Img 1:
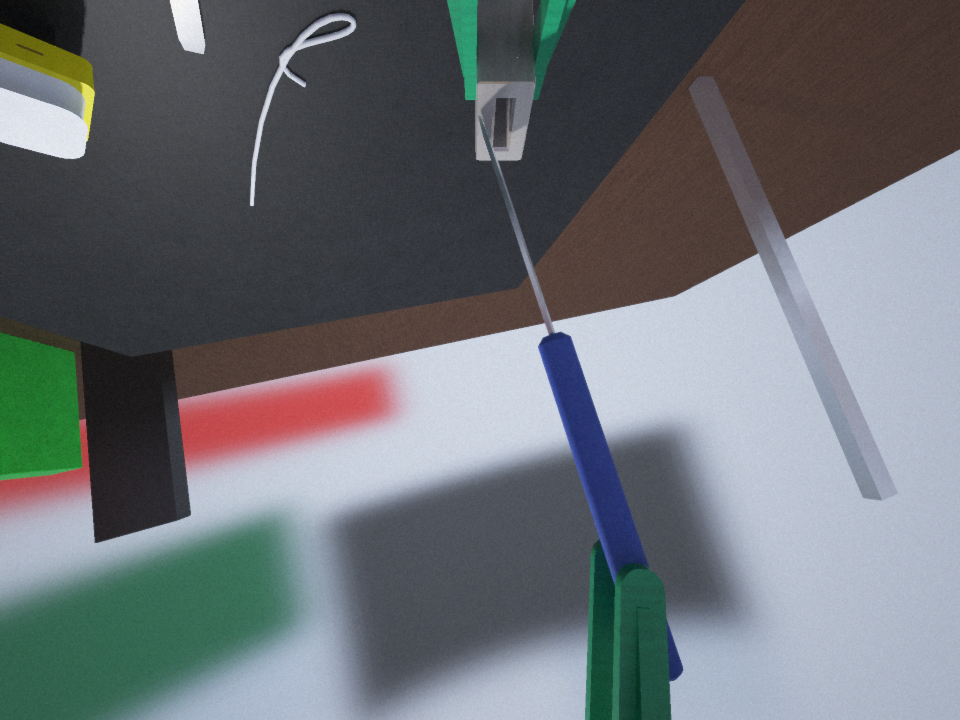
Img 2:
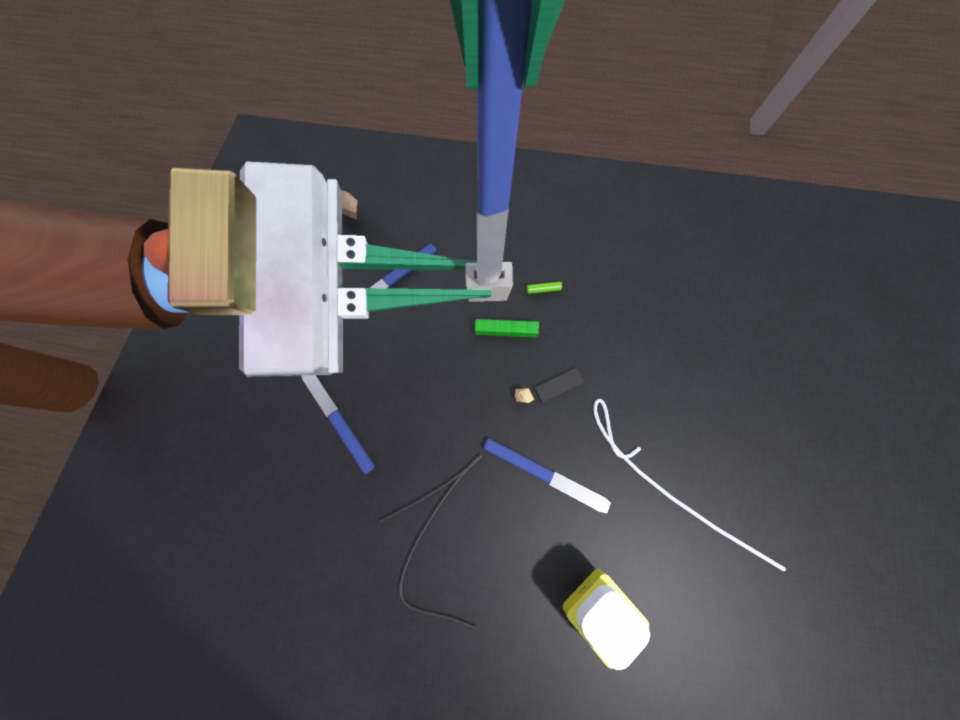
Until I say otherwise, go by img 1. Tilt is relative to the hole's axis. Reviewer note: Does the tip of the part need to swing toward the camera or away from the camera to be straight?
The tip needs to swing 2° away from the camera.
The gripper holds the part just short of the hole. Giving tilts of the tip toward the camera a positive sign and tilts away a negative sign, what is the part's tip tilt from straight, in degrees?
+2°
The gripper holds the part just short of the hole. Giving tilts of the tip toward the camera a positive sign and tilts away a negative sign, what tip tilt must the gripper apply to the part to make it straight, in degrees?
-2°
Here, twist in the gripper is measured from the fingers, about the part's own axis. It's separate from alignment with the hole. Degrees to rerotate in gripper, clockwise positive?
+18°
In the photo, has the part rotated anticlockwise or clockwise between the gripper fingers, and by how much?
It has rotated 18° anticlockwise between the fingers.
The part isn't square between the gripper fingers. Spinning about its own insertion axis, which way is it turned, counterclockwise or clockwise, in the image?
counterclockwise
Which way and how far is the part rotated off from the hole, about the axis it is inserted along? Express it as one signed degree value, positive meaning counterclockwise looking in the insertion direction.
+18°
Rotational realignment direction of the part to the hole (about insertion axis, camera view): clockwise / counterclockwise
clockwise
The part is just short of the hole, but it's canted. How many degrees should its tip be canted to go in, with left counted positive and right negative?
-16°
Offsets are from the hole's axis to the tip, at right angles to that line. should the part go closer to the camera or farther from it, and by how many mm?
farther from the camera, 1 mm
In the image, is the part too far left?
Yes
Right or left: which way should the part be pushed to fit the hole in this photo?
It should be pushed to the right.
